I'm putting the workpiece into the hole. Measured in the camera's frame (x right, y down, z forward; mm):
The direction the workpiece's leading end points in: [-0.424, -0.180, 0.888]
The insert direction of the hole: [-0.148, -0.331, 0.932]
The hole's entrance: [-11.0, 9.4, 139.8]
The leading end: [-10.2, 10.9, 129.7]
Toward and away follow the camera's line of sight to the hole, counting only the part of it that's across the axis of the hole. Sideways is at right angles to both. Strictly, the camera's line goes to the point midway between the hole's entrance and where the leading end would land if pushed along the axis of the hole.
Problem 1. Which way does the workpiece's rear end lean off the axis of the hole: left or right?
Right
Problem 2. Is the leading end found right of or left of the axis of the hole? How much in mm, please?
Left, 0.4 mm
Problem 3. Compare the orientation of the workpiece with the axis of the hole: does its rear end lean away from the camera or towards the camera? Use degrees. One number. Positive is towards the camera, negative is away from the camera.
5.2
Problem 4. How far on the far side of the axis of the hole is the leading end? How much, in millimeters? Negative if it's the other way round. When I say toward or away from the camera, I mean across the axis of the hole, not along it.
-2.1
